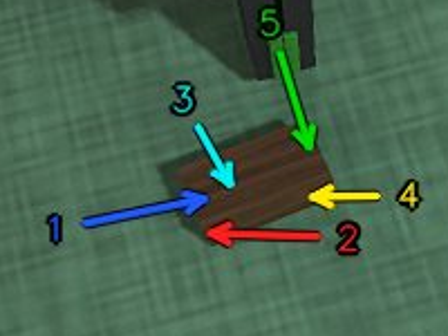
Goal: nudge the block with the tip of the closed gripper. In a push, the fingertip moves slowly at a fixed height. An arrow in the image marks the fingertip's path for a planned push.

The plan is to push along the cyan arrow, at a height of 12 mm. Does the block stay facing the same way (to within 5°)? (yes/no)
no
